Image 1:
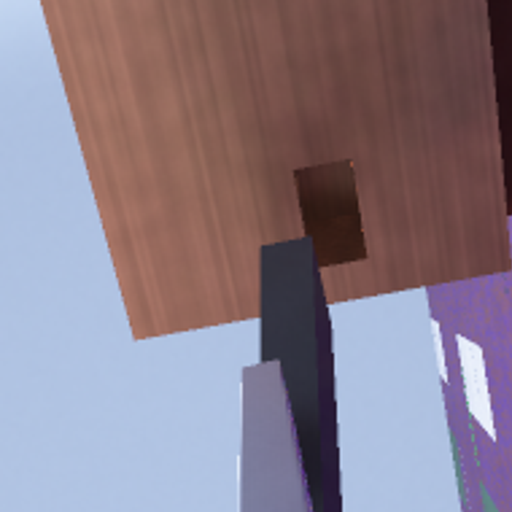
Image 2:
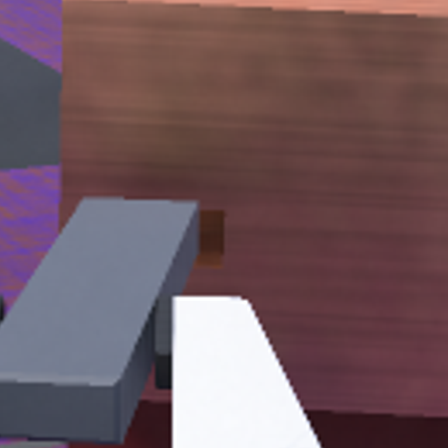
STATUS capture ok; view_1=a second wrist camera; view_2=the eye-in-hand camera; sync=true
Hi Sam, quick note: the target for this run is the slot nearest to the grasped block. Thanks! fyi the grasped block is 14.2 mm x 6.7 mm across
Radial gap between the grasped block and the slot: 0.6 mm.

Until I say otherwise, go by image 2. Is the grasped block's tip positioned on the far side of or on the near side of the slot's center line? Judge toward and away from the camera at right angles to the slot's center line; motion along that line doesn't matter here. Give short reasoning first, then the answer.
Image 2: tip at (141, 224), slot at (164, 236)
Image 1: tip at (296, 283), slot at (331, 215)
Let g be the gap along the axis, d the offset away from image 2's camera, and s the offset to the right in image 2
s ≈ -3.2 mm
In image 2 it looks -0.9 mm out along the axis: 0.33 g + 0.94 d + 0.02 s = -0.9
In image 1 it looks 7.9 mm out along the axis: 0.47 g + 0.14 d - 0.87 s = 7.9
Solving: g = 12.5 mm, d = -5.3 mm
So: near side
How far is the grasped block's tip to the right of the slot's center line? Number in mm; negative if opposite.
-3.2
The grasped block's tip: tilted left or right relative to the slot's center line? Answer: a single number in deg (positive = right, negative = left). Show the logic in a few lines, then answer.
Tip at (141, 224)
50 mm back along its center line: (71, 358)
If it were straight, that would be at (102, 382)
The difference has a component of 35.6 px left
At about 10.03 px/mm, that's 35.6 / 10.03 = 3.5 mm
Its back end leans asin(3.5 / 50) = 4° that way, so its tip points right
So: 4
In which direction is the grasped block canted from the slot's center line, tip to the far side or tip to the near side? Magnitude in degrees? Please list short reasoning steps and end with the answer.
Tip at (141, 224)
50 mm back along its center line: (71, 358)
If it were straight, that would be at (102, 382)
The difference has a component of 15.2 px to the near side
At about 9.22 px/mm, that's 15.2 / 9.22 = 1.6 mm
Its back end leans asin(1.6 / 50) = 2° that way, so its tip points to the far side
So: far side, 2 degrees
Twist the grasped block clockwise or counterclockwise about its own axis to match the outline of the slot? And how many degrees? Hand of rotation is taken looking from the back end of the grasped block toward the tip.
clockwise, 2 degrees
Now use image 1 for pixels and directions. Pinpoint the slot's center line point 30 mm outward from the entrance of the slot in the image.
(347, 331)
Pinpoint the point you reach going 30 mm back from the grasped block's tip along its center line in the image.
(301, 427)
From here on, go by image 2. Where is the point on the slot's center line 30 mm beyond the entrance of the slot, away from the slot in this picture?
(147, 319)
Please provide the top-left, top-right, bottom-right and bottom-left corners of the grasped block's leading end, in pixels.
(89, 201), (193, 205), (193, 247), (90, 243)
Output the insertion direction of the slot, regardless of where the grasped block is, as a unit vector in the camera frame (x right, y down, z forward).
[0.06, -0.33, 0.94]
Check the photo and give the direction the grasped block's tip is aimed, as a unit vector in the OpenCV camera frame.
[0.12, -0.28, 0.95]
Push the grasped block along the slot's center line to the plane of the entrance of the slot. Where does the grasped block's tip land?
(149, 194)
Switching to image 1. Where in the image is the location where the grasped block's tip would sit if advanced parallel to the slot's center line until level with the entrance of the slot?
(292, 237)
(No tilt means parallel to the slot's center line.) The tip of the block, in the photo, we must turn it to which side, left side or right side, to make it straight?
left
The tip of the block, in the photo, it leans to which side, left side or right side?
right
